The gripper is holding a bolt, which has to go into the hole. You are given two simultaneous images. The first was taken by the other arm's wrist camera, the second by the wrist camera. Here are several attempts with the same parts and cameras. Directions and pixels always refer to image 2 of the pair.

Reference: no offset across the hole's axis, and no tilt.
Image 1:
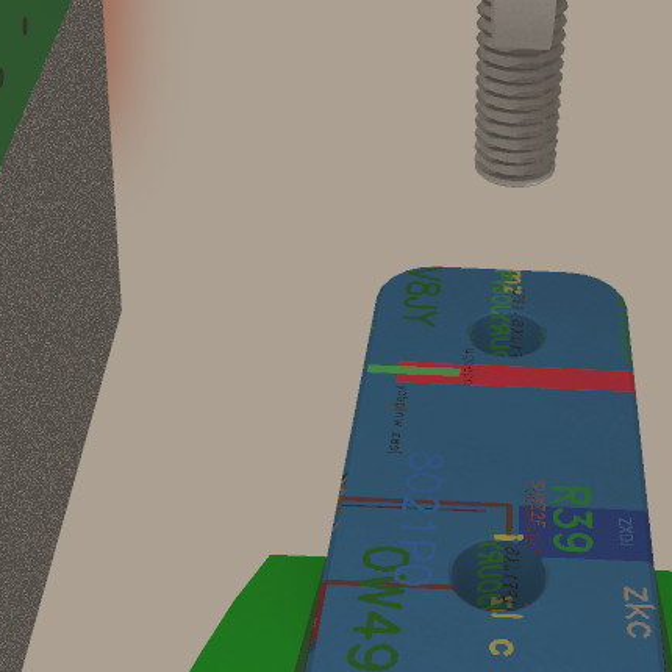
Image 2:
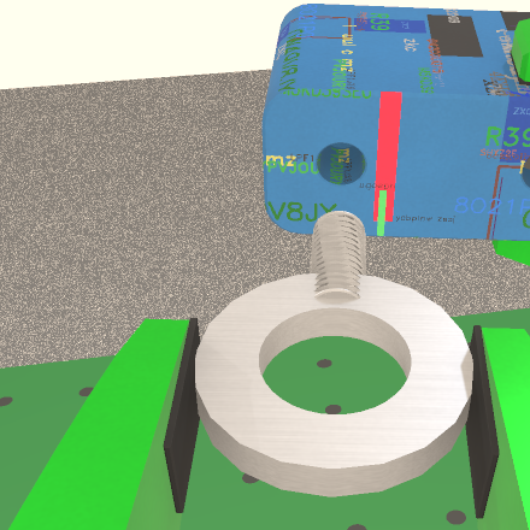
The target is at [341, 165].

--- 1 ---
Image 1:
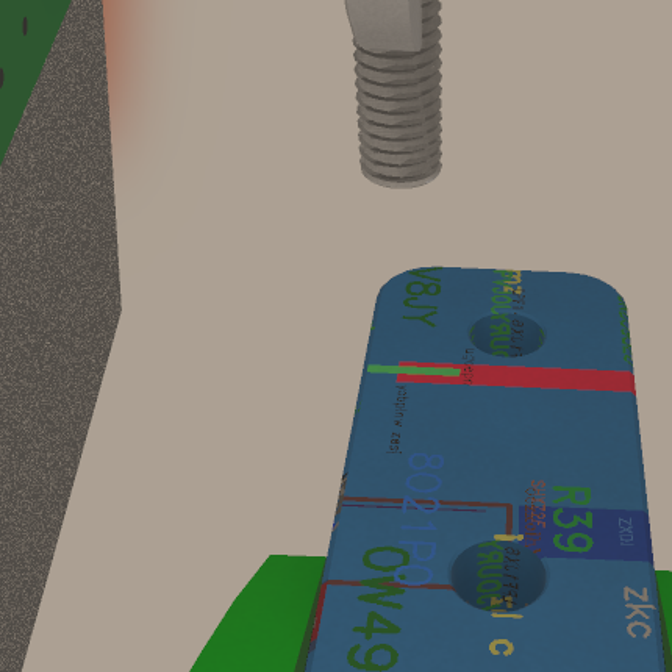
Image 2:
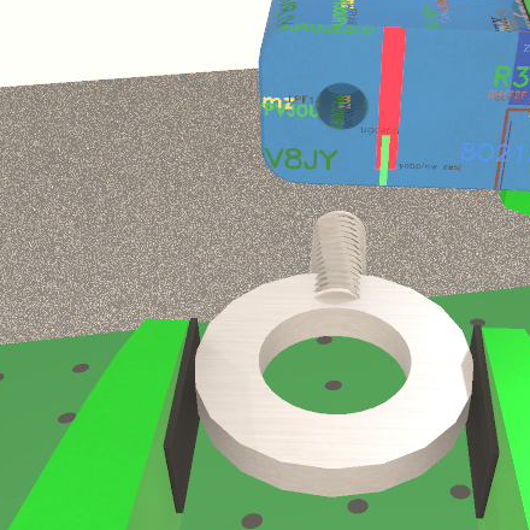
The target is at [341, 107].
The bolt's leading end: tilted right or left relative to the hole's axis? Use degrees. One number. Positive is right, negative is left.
0
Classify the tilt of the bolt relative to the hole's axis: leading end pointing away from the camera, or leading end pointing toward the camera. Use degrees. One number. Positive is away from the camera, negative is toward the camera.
0
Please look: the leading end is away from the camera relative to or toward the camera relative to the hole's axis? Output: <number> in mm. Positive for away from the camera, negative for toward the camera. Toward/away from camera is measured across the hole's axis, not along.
13.7
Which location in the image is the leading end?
[339, 231]
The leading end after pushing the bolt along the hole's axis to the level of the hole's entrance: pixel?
[341, 166]
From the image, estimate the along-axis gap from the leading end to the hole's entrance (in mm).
23.4

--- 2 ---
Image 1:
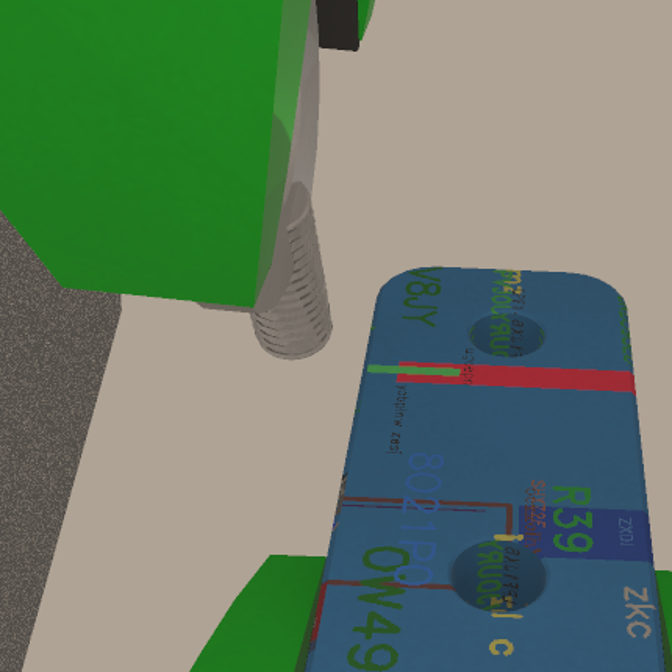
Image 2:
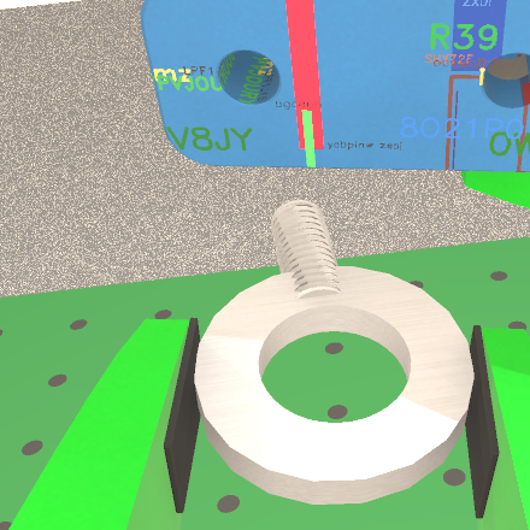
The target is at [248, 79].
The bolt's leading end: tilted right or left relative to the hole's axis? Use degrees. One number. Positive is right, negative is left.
-16
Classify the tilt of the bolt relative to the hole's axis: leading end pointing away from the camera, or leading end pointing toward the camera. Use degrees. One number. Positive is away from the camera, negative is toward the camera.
5
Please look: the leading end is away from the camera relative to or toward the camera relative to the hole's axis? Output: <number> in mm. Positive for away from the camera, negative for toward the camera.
24.5
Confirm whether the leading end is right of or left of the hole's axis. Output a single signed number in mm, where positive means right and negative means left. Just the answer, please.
13.8
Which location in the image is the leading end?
[296, 219]
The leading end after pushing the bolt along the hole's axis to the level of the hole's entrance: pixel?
[299, 208]
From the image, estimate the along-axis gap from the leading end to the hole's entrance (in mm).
3.2
